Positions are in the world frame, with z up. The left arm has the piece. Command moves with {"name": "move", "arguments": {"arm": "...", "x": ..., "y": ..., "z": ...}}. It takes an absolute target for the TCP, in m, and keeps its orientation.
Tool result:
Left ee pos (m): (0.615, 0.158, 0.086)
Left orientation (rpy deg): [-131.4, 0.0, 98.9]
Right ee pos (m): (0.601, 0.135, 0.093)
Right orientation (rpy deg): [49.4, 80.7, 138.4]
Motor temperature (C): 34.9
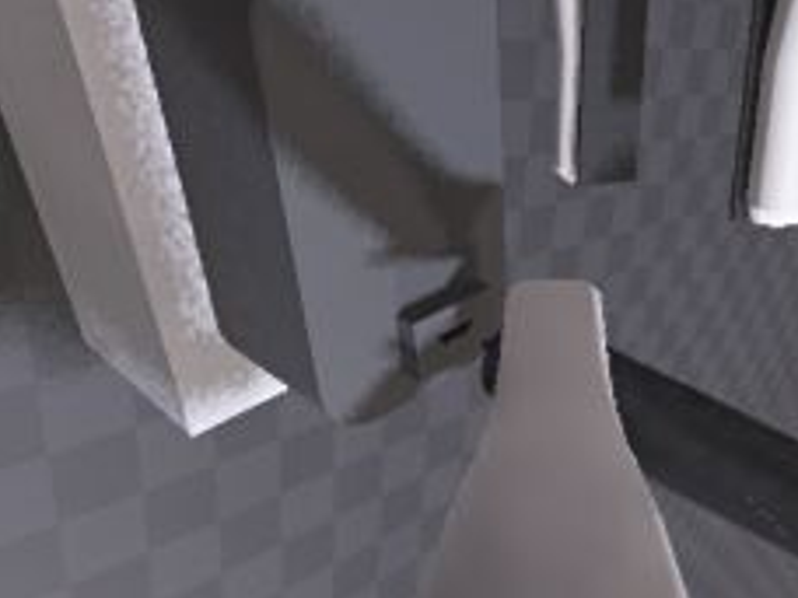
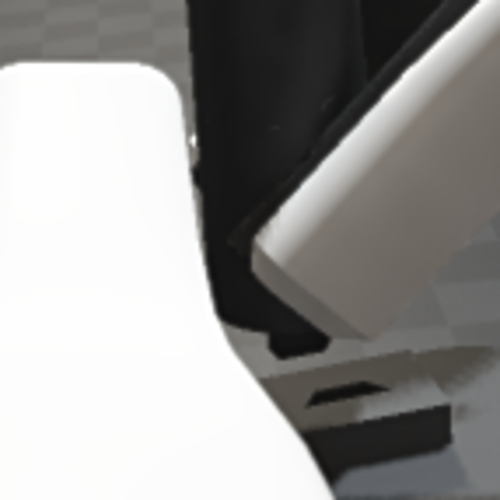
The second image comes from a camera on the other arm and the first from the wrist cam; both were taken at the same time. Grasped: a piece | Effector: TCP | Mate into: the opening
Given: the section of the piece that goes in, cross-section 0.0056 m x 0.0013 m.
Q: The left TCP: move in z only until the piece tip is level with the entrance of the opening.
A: {"name": "move", "arguments": {"arm": "left", "x": 0.615, "y": 0.158, "z": 0.082}}
